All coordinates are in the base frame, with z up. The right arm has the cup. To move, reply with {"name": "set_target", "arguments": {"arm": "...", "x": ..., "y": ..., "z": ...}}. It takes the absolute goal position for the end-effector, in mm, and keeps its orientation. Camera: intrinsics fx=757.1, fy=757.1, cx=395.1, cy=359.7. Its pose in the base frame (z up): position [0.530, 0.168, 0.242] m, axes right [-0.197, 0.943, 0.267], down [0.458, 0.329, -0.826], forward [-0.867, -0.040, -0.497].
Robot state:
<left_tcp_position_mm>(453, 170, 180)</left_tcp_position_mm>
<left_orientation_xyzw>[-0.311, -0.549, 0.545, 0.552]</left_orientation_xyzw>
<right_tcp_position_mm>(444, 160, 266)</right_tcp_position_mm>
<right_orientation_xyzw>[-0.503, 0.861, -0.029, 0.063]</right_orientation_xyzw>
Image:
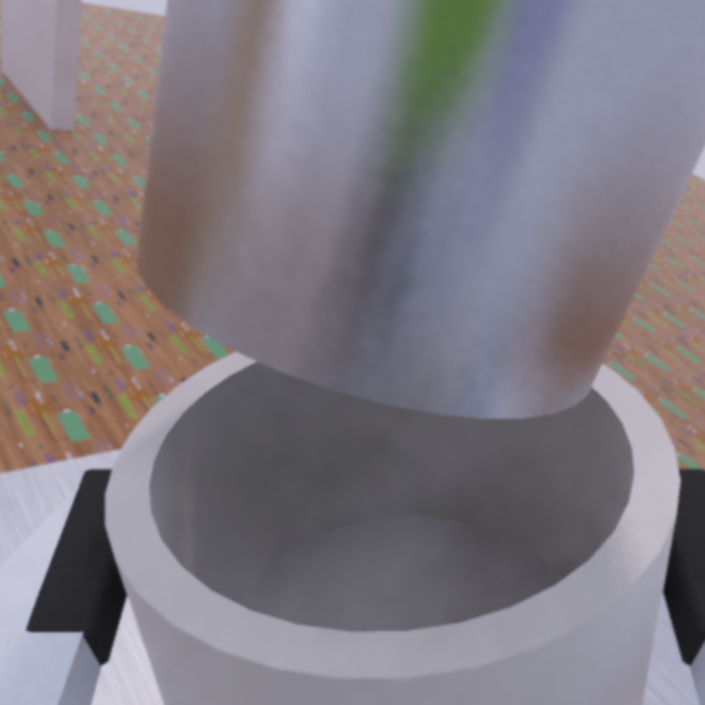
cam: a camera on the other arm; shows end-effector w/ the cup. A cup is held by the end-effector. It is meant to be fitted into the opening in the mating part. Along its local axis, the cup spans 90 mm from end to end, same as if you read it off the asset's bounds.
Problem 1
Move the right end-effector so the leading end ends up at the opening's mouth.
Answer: {"name": "set_target", "arguments": {"arm": "right", "x": 449, "y": 167, "z": 252}}
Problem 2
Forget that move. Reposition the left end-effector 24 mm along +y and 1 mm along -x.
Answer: {"name": "set_target", "arguments": {"arm": "left", "x": 452, "y": 194, "z": 180}}
